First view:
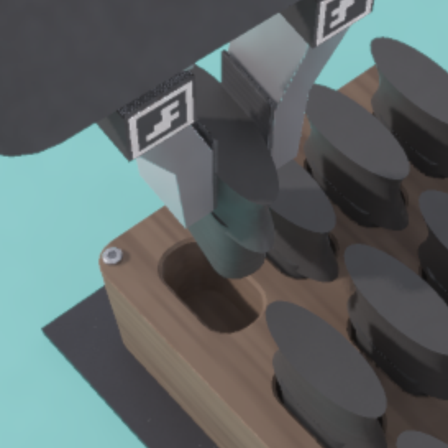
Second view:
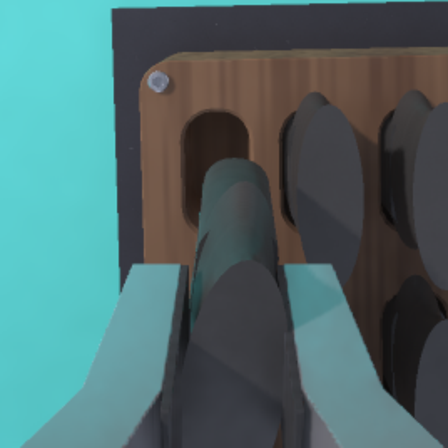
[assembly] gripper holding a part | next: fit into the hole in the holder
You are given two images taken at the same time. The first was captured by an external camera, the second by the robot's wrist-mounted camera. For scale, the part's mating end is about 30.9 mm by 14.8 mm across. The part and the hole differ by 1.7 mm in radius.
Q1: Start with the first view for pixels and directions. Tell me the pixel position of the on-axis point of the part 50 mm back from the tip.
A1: (221, 133)
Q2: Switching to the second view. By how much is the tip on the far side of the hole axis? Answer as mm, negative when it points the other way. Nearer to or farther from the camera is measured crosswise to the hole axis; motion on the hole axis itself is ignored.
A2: 3
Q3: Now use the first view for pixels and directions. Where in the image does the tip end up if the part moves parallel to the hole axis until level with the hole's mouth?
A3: (230, 284)
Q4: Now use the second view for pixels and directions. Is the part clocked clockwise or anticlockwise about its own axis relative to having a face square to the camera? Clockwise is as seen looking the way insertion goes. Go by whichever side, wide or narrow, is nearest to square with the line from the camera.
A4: clockwise
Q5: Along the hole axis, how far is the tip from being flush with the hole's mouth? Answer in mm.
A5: 26 mm
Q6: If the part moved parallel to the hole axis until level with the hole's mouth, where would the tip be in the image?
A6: (232, 186)
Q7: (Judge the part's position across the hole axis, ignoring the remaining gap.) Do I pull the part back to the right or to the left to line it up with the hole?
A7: left
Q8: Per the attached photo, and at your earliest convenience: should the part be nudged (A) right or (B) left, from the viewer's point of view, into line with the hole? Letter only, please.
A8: B
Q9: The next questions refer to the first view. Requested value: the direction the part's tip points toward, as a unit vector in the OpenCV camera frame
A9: [-0.15, 0.39, 0.91]
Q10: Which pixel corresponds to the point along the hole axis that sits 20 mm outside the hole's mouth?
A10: (203, 244)
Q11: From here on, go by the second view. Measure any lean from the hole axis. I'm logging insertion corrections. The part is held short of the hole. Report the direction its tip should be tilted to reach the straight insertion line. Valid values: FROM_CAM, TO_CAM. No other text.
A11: FROM_CAM
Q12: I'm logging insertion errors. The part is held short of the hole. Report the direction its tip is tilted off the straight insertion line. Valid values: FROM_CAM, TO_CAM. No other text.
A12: TO_CAM
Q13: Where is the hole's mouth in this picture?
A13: (217, 174)
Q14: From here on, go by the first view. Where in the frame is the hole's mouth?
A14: (211, 284)
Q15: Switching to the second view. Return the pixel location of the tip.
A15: (231, 217)
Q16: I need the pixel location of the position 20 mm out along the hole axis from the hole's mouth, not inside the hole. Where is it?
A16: (215, 195)
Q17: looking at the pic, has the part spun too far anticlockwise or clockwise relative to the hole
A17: clockwise
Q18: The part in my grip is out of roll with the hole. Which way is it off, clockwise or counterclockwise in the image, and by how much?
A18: Clockwise, by 8°.
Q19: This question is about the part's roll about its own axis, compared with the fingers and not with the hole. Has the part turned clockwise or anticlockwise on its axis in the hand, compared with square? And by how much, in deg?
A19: clockwise, 7 deg
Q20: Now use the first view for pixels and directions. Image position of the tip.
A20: (220, 232)
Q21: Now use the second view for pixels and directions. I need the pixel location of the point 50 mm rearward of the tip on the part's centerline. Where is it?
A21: (232, 387)
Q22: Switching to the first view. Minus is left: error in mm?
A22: 5 mm
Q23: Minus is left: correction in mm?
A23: -5 mm
